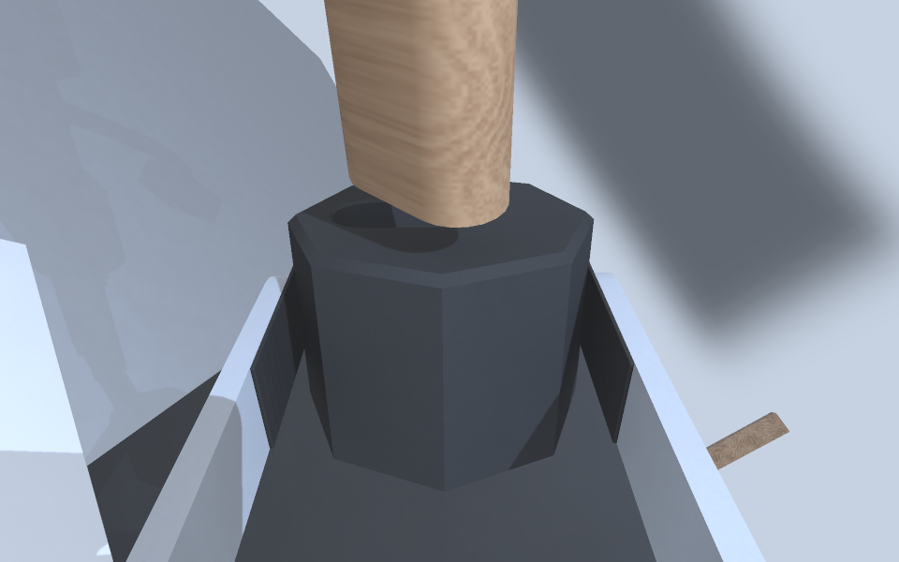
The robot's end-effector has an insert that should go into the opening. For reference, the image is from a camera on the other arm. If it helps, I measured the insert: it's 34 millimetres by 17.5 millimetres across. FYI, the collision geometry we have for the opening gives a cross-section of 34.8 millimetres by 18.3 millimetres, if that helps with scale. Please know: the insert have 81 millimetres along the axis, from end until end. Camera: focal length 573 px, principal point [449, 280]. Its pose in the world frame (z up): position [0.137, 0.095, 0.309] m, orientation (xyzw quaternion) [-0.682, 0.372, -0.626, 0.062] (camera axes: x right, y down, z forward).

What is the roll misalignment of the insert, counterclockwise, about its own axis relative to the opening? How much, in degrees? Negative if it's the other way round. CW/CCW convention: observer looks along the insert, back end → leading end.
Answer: -46
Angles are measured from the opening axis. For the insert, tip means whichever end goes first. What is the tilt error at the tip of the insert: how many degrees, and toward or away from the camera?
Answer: 11° away from the camera
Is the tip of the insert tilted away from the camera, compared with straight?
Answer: Yes
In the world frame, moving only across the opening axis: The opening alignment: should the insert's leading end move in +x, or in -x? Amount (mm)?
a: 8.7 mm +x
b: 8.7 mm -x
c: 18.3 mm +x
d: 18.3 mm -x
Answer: c
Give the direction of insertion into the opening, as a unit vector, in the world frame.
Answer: [0.00, -0.81, -0.58]
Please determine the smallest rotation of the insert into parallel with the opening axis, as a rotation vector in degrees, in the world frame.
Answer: [2, 7, -9]
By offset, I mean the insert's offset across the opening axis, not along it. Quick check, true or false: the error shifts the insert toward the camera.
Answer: True
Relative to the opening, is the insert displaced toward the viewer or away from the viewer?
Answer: Toward the viewer
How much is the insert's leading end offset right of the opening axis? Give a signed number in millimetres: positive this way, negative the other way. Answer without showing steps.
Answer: 2.9
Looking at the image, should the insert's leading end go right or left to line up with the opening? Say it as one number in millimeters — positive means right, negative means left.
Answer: -2.9
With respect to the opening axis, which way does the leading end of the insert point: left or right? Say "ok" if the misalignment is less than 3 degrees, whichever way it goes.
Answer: ok
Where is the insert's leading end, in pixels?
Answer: [425, 186]
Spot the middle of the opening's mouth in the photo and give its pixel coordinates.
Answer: [411, 212]
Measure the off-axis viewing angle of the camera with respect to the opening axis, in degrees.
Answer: 71 degrees
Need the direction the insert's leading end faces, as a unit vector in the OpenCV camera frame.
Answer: [0.02, 0.80, 0.60]
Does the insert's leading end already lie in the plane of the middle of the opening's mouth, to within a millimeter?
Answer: no
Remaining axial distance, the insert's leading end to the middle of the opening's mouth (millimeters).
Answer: 11.1 mm
